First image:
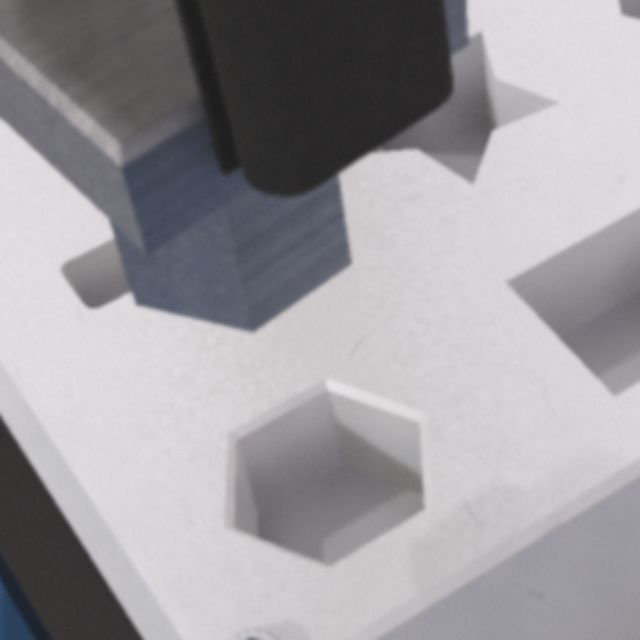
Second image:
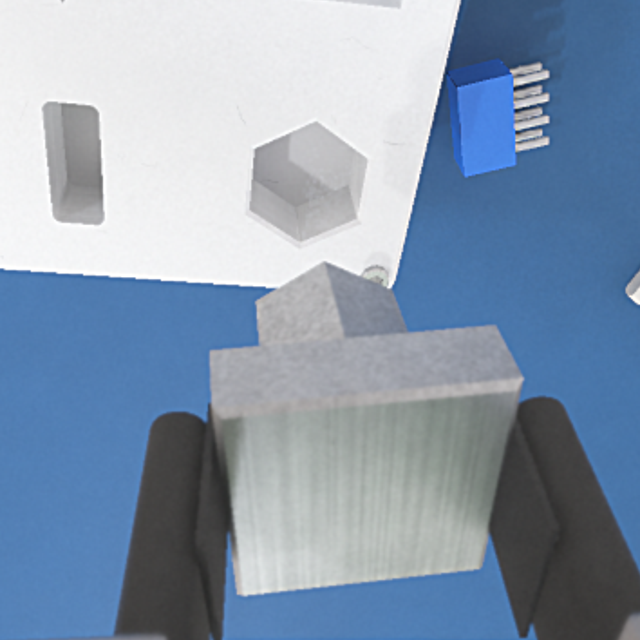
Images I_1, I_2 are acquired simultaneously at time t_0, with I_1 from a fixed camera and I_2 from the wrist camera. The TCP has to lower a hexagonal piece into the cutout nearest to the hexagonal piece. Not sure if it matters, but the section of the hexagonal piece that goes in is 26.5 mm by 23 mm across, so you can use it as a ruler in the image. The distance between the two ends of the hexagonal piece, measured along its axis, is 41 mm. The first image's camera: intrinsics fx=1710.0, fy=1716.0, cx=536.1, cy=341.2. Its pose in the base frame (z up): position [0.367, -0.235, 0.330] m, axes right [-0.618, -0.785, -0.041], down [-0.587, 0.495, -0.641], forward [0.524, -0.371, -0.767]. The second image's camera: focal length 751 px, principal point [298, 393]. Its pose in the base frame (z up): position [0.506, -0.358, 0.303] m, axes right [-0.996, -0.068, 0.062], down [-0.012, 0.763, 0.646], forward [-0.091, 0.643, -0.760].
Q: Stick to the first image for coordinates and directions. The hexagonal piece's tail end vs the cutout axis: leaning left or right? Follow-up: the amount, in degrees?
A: Right, 1°
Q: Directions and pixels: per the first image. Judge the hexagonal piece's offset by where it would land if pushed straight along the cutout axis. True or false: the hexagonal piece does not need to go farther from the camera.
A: False
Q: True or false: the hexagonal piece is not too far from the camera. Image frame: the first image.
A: True
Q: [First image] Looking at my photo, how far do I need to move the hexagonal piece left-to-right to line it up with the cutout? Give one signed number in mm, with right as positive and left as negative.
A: +4.0 mm
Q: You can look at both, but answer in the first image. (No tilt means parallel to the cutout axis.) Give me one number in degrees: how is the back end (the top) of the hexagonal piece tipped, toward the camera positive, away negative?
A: +3°
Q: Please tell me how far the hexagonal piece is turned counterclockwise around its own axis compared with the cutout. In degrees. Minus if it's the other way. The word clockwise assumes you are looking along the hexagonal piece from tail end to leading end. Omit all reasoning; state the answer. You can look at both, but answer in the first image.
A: 8
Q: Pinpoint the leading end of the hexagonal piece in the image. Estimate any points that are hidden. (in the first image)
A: [237, 241]
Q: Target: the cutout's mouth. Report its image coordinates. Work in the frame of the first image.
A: [327, 469]
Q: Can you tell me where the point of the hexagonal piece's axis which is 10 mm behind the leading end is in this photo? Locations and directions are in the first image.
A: [222, 178]
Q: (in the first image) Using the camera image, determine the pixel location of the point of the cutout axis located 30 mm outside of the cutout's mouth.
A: [292, 318]
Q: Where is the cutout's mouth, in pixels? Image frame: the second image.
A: [307, 187]
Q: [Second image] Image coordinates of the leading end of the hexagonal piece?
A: [324, 325]
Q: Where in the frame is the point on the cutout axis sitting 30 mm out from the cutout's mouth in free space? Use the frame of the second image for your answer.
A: [319, 258]
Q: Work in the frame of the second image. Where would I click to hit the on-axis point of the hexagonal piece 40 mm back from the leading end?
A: [365, 500]
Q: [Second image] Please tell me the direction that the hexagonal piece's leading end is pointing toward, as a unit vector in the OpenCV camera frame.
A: [-0.11, -0.65, 0.75]
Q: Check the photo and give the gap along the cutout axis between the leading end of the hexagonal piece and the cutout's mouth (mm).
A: 45.7 mm
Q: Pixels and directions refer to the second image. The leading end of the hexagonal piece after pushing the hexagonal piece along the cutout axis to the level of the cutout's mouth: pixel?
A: [305, 205]
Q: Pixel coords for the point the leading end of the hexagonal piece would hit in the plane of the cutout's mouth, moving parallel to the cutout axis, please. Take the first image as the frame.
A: [299, 486]
